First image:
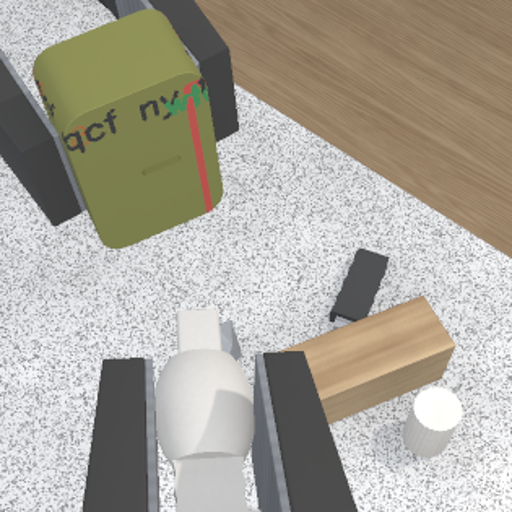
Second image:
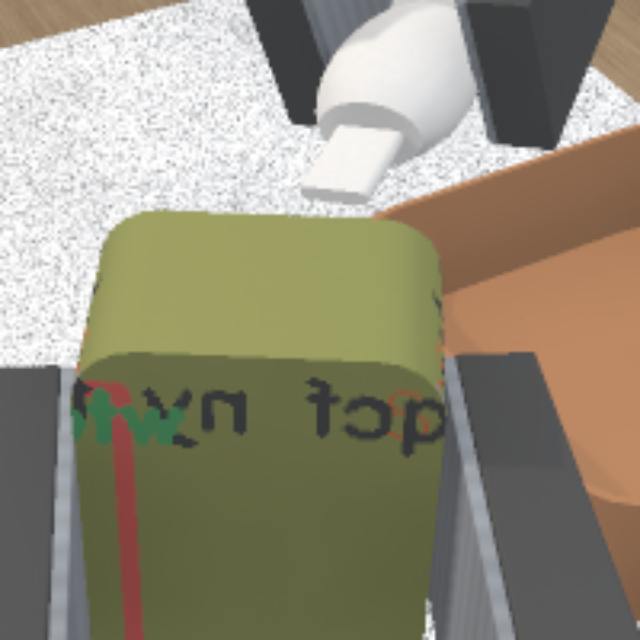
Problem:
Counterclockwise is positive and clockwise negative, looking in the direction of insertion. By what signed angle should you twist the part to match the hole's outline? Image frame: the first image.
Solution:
+9°

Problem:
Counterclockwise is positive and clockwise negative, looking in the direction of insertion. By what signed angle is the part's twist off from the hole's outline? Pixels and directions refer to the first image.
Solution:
-9°

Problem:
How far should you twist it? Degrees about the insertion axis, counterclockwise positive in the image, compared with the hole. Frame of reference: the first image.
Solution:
+9

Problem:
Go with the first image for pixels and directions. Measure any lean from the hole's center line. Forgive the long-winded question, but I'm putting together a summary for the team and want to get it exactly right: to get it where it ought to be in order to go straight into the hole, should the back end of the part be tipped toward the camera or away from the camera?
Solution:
Away

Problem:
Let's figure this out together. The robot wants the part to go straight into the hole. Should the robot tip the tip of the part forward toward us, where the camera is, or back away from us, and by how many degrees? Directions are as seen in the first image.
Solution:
Forward toward us, 9 degrees.

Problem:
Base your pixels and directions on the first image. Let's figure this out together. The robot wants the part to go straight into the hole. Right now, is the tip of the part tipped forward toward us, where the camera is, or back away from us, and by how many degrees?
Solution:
Back away from us, 9 degrees.

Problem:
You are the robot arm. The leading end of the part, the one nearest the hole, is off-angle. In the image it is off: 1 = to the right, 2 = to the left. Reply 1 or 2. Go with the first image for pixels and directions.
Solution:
1

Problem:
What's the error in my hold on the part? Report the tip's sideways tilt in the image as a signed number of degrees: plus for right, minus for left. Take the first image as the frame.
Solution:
18°

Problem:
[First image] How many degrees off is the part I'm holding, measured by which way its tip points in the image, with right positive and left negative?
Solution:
18°

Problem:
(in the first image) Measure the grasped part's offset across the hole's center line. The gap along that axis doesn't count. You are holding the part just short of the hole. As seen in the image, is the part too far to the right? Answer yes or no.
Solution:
No

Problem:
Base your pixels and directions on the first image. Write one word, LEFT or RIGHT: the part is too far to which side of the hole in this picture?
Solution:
LEFT

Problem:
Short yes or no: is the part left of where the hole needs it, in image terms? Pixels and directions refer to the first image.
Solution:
Yes
